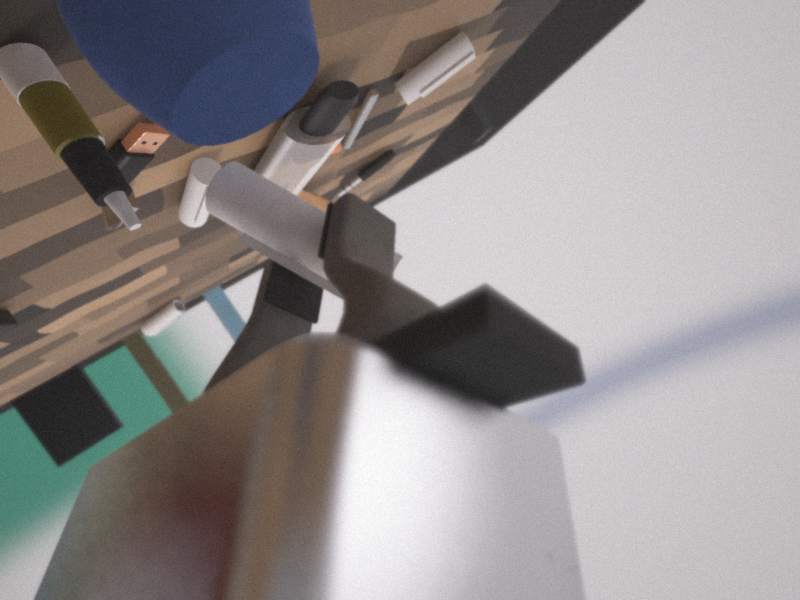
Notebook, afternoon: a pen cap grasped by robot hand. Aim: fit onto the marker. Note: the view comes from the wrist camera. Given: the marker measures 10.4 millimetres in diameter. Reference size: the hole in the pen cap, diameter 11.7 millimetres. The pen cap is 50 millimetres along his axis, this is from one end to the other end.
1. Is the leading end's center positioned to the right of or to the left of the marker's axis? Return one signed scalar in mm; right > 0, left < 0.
23.9
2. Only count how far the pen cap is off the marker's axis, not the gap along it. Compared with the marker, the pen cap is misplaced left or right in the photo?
Right
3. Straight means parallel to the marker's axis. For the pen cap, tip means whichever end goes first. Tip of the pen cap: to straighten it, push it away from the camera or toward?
Toward
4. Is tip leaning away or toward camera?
away
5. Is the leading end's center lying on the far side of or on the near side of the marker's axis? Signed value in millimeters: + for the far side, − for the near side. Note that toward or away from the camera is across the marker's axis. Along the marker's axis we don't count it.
-9.0
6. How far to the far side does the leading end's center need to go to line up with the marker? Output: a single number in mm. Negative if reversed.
9.0
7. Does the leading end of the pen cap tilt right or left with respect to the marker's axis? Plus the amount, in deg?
25.1° left
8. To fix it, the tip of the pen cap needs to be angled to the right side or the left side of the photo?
It needs to be angled to the right side.
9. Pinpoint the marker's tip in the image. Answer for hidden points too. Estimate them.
(135, 227)
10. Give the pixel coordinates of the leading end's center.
(223, 187)
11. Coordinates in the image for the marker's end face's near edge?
(133, 225)
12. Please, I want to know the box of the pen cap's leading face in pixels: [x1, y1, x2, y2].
[204, 160, 241, 213]
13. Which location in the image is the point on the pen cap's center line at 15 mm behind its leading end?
(273, 216)
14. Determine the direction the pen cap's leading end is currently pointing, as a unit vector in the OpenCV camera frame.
[-0.87, -0.49, 0.00]
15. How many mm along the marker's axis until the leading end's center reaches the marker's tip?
4.6 mm
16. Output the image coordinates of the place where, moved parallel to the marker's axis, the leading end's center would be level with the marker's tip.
(213, 172)
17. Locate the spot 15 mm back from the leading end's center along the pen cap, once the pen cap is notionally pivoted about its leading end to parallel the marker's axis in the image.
(256, 236)
